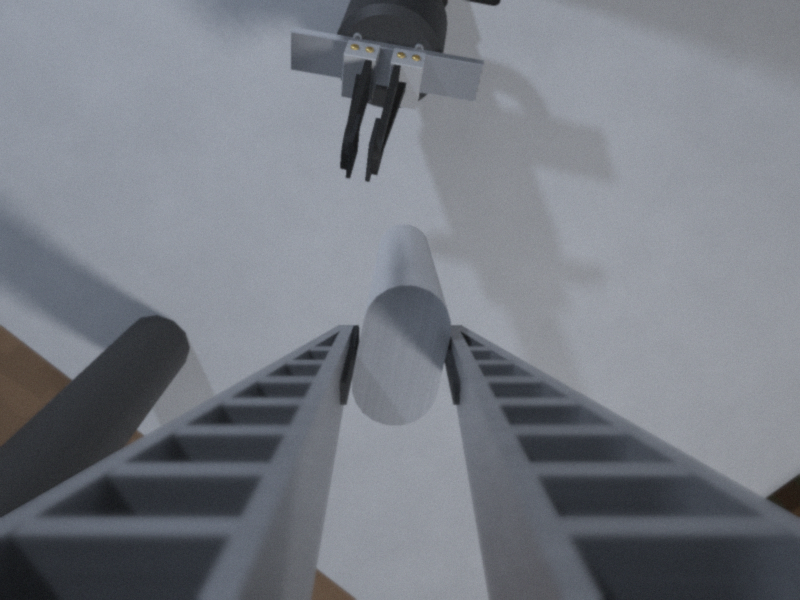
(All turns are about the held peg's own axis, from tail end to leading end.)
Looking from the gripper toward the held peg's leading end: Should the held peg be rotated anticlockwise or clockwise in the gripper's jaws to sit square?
anticlockwise

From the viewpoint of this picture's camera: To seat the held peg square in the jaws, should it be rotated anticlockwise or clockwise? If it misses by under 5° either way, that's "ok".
anticlockwise

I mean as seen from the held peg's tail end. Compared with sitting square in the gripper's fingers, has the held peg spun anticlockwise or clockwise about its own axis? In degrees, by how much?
11° clockwise

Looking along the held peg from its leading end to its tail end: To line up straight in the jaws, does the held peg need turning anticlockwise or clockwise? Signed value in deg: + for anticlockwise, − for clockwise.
-11
